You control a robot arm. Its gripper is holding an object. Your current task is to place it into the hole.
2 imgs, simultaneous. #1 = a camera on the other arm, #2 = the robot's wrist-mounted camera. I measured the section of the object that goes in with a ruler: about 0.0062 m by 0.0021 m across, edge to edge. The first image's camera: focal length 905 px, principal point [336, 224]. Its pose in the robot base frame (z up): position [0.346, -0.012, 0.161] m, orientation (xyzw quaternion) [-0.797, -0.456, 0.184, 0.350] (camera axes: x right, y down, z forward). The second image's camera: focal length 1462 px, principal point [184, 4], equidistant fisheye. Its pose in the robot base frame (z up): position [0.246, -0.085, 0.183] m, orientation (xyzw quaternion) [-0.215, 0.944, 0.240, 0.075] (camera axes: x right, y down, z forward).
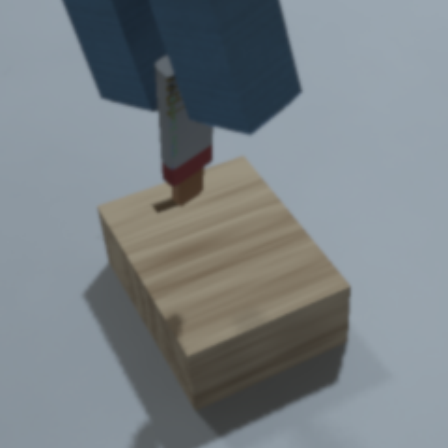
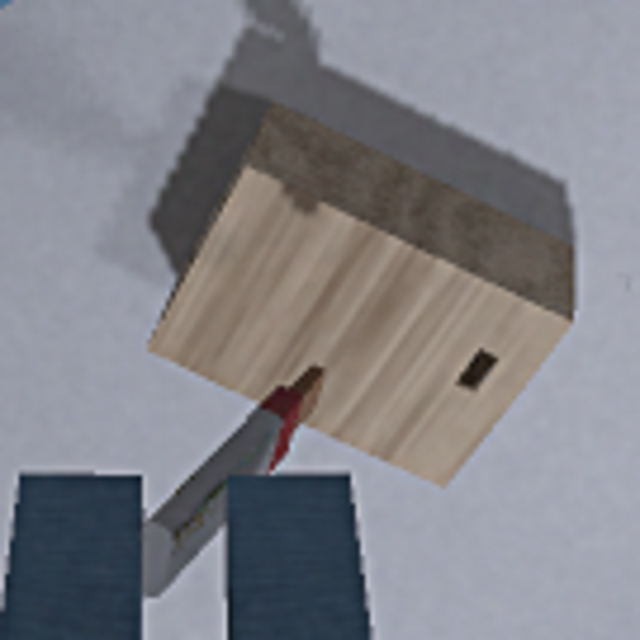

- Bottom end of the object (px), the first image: [188, 198]
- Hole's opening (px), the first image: [168, 203]
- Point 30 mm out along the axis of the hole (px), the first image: [154, 98]
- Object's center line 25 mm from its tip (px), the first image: [186, 123]
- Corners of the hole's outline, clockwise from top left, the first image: [152, 205], [180, 195], [185, 202], [157, 212]
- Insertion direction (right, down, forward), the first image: [-0.03, 0.73, 0.69]
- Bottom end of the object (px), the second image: [317, 382]
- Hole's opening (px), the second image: [476, 371]
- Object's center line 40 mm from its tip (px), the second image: [165, 546]
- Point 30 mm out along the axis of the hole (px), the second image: [456, 516]
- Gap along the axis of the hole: 21.4 mm
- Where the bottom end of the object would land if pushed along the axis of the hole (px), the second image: [343, 286]
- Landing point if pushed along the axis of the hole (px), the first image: [196, 272]

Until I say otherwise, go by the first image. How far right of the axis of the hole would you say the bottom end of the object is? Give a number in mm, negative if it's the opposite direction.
4.2

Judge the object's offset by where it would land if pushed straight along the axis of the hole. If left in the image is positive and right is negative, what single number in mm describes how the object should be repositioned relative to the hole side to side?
+4.2 mm

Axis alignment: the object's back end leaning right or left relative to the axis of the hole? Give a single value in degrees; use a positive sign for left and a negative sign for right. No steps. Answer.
-3

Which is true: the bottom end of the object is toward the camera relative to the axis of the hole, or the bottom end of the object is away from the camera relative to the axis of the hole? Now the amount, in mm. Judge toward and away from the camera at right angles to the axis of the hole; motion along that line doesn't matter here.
Toward, 23.2 mm

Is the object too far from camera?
No

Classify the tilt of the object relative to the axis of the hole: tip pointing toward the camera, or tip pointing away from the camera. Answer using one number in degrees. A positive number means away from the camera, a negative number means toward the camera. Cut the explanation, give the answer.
17

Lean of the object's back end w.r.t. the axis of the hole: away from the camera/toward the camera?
Toward

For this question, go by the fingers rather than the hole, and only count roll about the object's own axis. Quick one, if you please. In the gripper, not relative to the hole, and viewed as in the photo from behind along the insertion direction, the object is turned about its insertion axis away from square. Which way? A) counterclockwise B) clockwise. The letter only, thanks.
B

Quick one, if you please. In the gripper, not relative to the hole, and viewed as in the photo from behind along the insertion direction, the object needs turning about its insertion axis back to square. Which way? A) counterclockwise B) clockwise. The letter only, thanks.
A

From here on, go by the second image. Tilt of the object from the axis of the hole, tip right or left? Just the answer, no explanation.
Right
